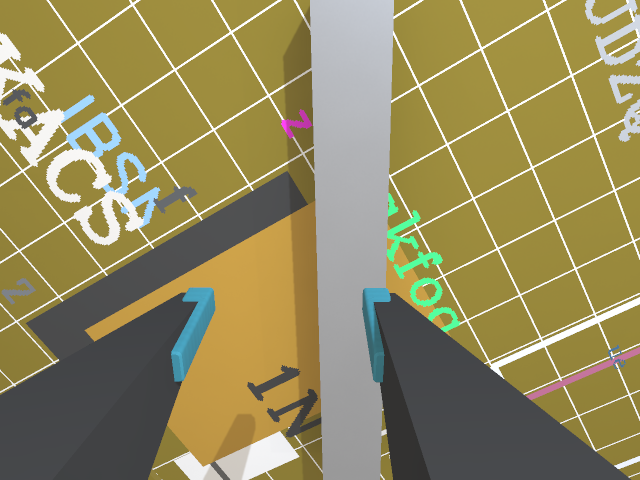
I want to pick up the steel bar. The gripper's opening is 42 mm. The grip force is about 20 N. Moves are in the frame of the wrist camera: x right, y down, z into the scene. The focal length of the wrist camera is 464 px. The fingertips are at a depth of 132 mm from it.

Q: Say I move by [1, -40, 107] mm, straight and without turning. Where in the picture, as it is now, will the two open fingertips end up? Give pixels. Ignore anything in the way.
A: [263, 195] and [345, 195]

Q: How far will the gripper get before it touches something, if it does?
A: About 70 mm
